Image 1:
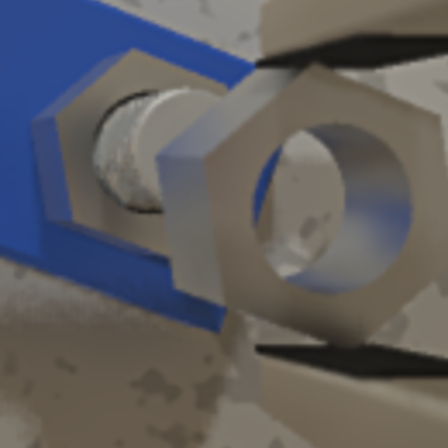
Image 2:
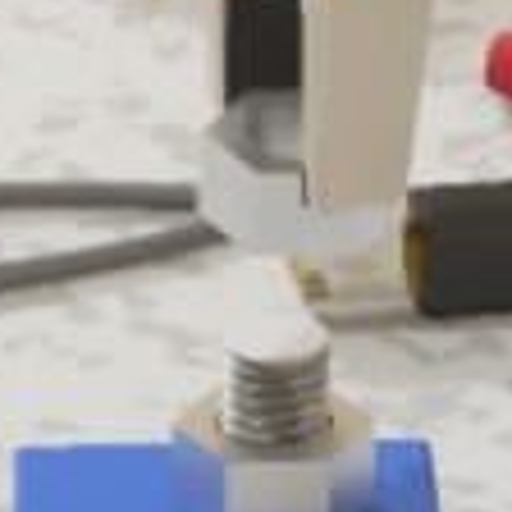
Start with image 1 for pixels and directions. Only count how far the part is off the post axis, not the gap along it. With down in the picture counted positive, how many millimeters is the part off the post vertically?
5 mm

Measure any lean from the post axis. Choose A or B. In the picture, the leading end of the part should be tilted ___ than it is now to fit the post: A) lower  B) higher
A
